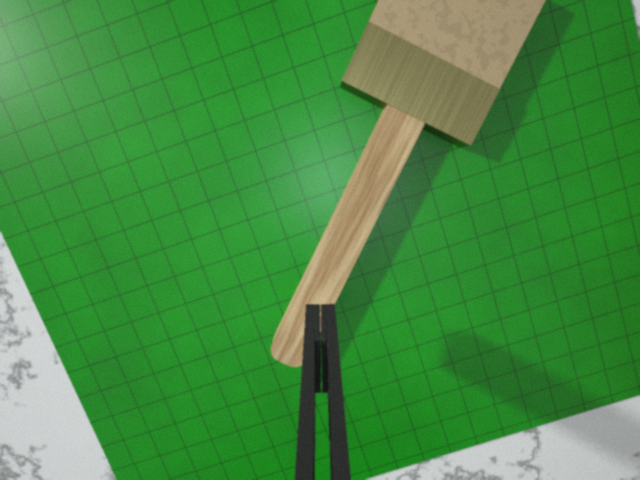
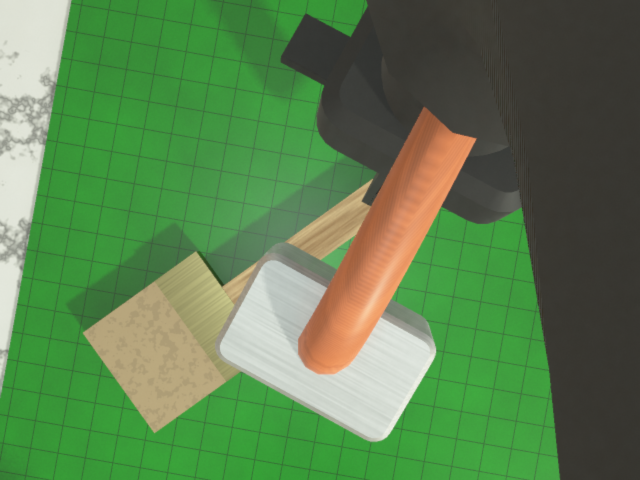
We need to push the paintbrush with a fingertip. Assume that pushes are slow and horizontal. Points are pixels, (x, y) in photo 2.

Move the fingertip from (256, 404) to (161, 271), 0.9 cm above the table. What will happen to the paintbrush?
It slides, and turns clockwise by about 35° (seen from above).
